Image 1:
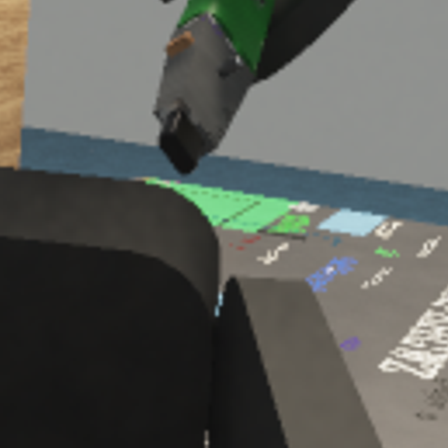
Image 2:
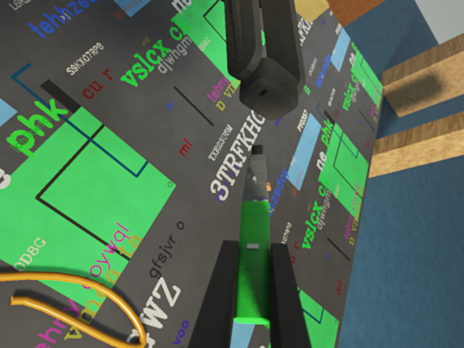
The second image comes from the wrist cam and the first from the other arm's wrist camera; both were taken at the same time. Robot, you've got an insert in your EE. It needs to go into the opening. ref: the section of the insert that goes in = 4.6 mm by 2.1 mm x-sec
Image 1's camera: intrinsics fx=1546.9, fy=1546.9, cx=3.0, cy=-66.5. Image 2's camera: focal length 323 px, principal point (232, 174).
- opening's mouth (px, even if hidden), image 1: (141, 257)
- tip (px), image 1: (176, 154)
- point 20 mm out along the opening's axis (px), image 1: (161, 173)
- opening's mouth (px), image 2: (263, 92)
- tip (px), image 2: (257, 146)
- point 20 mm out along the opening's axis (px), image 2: (261, 127)
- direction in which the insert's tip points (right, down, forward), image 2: [0.07, -0.79, 0.61]
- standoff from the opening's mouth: 29.8 mm
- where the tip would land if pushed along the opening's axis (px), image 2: (259, 93)
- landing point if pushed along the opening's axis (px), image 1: (151, 274)
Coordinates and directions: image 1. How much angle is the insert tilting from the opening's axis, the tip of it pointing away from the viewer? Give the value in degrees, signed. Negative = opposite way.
6
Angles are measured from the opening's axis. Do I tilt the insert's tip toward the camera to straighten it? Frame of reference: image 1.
Yes.
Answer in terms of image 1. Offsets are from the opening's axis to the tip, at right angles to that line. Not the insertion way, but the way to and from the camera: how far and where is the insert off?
1.1 mm too far from the camera
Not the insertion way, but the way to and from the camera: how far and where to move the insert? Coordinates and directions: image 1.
1.1 mm closer to the camera
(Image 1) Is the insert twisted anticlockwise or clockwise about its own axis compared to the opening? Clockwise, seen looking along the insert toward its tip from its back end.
clockwise
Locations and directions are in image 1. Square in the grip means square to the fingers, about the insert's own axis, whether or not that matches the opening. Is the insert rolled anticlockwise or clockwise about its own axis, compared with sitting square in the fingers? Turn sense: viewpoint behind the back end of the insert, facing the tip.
anticlockwise
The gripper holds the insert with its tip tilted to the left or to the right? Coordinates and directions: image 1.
The tip is tilted to the left.
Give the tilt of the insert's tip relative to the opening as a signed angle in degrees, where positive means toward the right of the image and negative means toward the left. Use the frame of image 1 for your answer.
-3°
